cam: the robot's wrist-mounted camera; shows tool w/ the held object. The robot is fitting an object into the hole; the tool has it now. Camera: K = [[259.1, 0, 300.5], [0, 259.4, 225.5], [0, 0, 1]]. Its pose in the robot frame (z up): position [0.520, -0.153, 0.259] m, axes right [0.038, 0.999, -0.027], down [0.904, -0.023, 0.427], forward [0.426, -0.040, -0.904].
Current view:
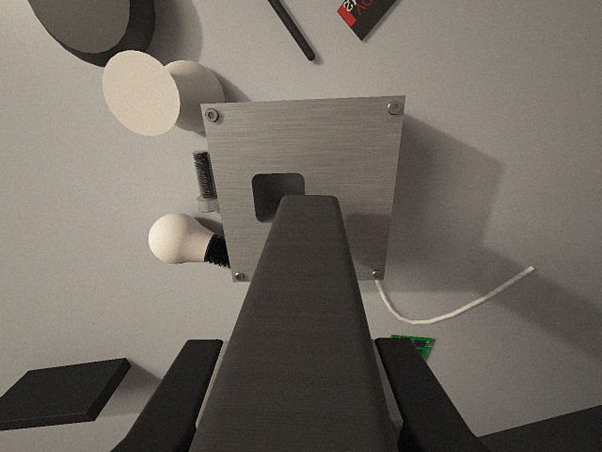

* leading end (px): (309,221)
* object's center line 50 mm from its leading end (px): (306,280)
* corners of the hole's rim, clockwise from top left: (250,174), (304,172), (305,221), (256,223)
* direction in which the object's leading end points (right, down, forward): [0.05, -0.42, 0.91]
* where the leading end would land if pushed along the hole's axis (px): (309,205)

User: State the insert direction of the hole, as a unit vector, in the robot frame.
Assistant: [0.00, 0.00, -1.00]

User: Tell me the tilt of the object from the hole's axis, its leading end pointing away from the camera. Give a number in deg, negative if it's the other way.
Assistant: +0.1

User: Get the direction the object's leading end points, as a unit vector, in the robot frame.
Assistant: [0.01, 0.02, -1.00]

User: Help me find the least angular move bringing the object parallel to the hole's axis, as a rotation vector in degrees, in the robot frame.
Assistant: [-1, 0, 0]

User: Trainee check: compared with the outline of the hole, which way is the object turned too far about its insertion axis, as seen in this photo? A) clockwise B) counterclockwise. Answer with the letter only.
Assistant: A

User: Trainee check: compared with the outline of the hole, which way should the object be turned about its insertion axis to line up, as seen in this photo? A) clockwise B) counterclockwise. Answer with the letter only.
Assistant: B

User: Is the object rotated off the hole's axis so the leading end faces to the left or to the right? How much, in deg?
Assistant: right, 1.5 degrees

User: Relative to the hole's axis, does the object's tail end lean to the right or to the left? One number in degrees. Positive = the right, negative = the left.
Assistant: -1.5

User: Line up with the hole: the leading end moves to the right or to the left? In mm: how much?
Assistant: left, 18 mm

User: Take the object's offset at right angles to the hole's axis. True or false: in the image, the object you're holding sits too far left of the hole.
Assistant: False

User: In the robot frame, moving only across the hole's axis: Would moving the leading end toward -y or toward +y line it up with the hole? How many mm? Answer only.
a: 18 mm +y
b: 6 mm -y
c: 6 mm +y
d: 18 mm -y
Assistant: d

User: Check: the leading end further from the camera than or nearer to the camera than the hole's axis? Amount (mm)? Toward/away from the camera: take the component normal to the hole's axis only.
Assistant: further, 1 mm

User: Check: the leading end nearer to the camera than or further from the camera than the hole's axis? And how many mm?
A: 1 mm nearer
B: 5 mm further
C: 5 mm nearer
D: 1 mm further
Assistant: D
